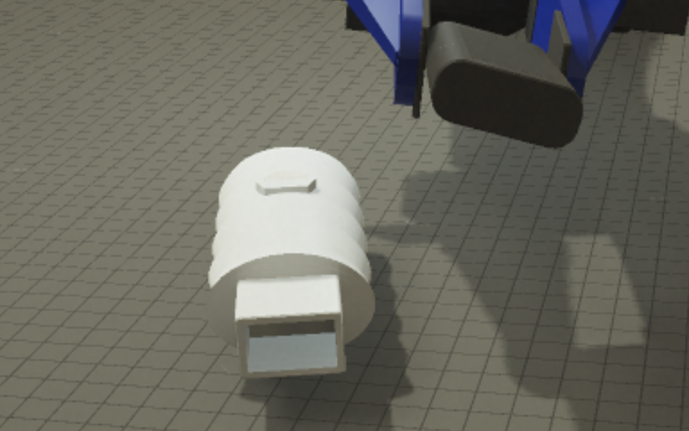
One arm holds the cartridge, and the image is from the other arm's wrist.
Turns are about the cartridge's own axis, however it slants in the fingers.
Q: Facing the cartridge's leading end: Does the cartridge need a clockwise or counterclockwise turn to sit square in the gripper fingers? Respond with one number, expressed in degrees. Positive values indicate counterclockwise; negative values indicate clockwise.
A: 8.1
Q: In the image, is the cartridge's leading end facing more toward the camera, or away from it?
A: Toward
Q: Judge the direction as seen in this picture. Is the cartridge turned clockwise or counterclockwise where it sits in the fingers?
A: Clockwise
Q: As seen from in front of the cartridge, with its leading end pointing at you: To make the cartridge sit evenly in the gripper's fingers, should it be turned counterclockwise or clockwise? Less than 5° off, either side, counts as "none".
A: Counterclockwise
